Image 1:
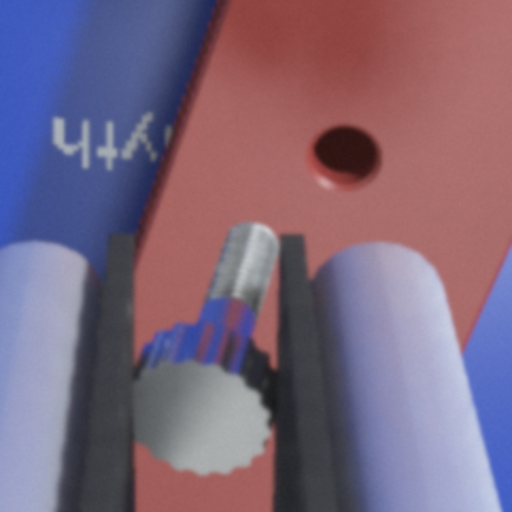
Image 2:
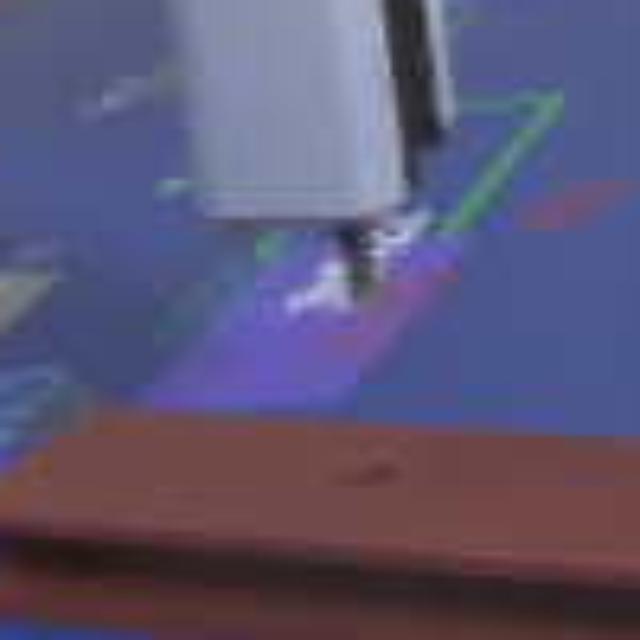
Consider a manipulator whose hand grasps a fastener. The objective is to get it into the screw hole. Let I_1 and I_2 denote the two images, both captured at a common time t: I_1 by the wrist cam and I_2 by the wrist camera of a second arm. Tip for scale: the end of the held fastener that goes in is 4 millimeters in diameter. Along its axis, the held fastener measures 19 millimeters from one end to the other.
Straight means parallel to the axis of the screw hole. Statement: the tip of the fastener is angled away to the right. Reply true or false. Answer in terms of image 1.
true
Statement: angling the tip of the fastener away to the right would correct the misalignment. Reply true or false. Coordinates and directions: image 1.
false
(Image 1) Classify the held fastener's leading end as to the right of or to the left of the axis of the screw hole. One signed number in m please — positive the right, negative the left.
-0.0064
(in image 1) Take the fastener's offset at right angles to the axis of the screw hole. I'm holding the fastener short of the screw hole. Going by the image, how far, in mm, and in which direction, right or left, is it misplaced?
6.4 mm, left
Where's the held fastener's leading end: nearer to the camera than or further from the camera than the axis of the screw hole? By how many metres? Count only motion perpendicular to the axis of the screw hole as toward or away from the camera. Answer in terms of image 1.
nearer, 0.0011 m
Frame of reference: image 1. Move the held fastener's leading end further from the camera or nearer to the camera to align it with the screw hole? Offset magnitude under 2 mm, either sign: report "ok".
ok
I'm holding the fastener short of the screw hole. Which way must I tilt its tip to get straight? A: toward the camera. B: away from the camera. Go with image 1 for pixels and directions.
B
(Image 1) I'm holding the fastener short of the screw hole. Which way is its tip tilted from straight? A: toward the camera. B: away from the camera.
A
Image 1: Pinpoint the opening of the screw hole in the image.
(344, 158)
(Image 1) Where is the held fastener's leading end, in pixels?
(252, 243)
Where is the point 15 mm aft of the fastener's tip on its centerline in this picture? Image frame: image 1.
(208, 380)
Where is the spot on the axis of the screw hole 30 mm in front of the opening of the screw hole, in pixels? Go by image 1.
(334, 377)
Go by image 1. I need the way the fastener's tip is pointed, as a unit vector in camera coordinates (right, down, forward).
[0.16, -0.51, 0.84]
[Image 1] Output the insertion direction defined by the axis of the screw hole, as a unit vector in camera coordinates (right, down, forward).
[0.04, -0.43, 0.90]
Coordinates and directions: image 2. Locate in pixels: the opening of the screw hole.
(366, 473)
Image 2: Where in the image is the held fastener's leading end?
(367, 303)
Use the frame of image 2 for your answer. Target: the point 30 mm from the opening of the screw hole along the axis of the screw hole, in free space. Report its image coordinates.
(314, 194)
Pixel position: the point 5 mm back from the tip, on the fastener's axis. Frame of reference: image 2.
(356, 256)
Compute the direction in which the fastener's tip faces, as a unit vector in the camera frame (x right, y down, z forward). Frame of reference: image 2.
[0.24, 0.97, 0.02]
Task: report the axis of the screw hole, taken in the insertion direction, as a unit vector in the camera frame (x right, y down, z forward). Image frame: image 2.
[0.18, 0.97, 0.17]
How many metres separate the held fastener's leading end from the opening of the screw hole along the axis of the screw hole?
0.0160 m
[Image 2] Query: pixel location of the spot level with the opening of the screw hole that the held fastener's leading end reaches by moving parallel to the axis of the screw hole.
(394, 449)
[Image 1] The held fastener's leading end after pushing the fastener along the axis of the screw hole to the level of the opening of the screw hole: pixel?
(265, 139)
